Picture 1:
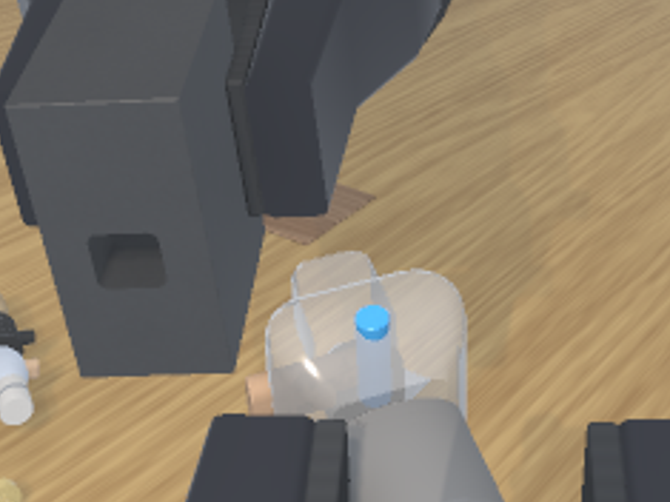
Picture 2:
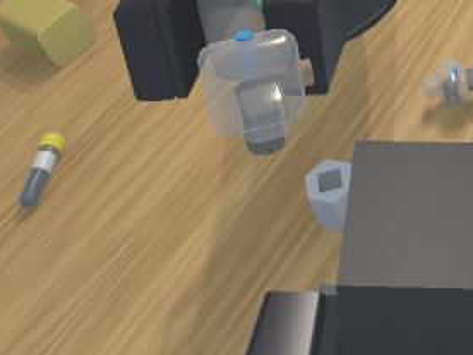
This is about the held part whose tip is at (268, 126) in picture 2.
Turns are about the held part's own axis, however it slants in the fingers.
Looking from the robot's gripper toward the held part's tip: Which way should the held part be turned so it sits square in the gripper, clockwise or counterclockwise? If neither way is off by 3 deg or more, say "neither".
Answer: neither
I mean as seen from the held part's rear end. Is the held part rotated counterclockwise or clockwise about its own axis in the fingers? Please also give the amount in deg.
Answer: 0 deg
